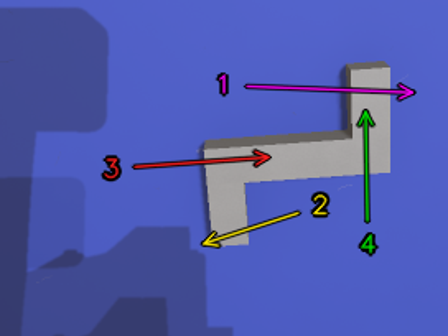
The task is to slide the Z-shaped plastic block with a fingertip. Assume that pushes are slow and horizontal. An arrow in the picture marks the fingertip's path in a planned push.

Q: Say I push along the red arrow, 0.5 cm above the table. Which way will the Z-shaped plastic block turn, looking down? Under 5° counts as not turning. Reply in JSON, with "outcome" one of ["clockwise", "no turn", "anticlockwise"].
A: {"outcome": "no turn"}
